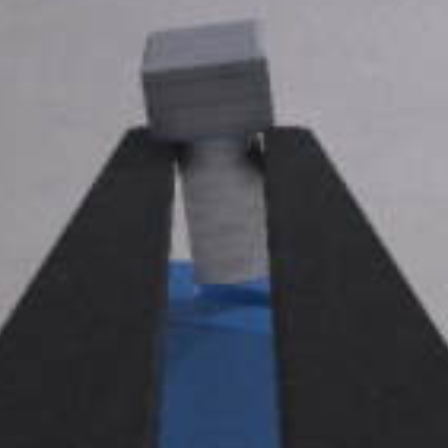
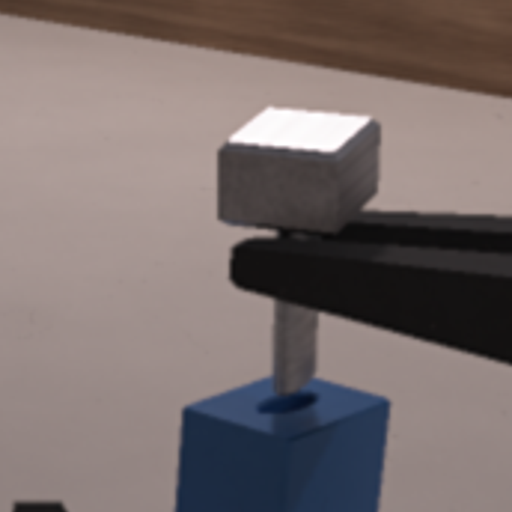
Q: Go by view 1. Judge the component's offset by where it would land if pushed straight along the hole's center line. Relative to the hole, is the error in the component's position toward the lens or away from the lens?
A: Toward the lens

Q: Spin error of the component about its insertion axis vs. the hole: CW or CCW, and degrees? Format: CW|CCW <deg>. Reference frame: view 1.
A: CCW 15

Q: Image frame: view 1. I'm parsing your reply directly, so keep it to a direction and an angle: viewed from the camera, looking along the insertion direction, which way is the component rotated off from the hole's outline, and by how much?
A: counterclockwise 15°

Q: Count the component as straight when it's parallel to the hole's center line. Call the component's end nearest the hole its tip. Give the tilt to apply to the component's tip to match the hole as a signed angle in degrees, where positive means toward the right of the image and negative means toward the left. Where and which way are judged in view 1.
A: -7°

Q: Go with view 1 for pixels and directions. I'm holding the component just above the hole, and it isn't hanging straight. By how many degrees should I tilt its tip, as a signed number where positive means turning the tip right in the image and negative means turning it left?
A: -7°
